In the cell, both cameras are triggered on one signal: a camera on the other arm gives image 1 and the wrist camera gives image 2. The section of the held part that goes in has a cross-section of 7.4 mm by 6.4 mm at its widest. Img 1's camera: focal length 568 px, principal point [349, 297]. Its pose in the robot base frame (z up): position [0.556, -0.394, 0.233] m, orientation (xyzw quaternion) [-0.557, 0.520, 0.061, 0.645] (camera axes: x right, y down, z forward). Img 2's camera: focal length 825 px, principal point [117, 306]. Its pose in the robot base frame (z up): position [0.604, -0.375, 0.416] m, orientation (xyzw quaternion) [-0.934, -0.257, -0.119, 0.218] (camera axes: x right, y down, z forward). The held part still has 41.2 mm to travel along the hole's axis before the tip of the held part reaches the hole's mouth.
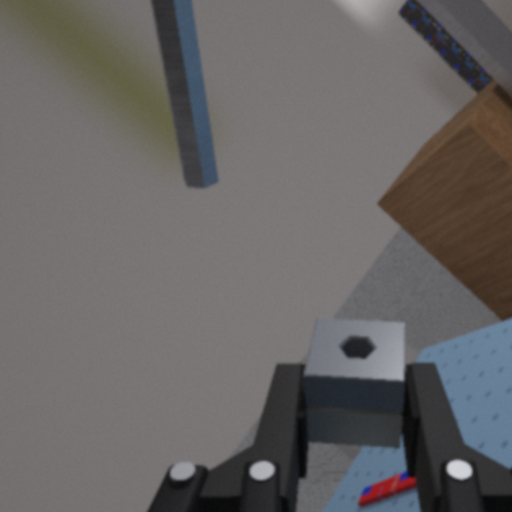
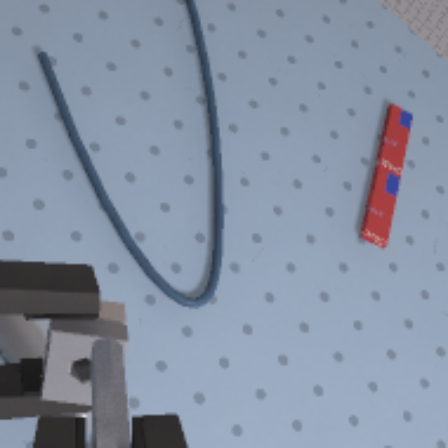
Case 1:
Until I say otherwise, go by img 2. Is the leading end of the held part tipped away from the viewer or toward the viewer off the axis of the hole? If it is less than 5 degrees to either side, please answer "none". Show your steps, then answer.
If it were straight, the held part would be seen about 31° from end-on
It's seen about 31° from end-on
Its tail end leans 31 - 31 = 0°
=> none

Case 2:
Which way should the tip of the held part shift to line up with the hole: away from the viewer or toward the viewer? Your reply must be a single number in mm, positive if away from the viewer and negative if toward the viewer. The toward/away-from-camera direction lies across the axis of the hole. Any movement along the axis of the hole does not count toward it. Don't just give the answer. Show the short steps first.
Img 2: leading end at [106, 349], hole at [83, 371]
Img 1: leading end at [201, 182], hole at [357, 347]
Let g be the gap along the axis, d the offset away from img 2's camera, and s the offset to the right in img 2
s ≈ 5.9 mm
In img 2 it looks -4.8 mm out along the axis: 0.53 g + 0.85 d - 0.02 s = -4.8
In img 1 it looks 33.0 mm out along the axis: 0.76 g + 0.07 d + 0.65 s = 33.0
Solving: g = 41.3 mm, d = -31.2 mm
=> 31.2
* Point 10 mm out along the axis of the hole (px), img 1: [357, 313]
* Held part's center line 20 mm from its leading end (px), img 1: [184, 80]
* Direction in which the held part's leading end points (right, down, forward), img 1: [0.00, 0.81, 0.58]
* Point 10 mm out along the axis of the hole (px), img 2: [83, 390]
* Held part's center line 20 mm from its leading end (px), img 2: [109, 400]
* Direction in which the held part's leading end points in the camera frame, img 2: [-0.04, -0.46, 0.89]
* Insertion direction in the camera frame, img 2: [-0.04, -0.46, 0.89]
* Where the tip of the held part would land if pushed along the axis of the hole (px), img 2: [102, 270]
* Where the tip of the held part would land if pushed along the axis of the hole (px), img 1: [227, 339]

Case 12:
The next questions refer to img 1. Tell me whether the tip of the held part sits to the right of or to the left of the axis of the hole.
Left
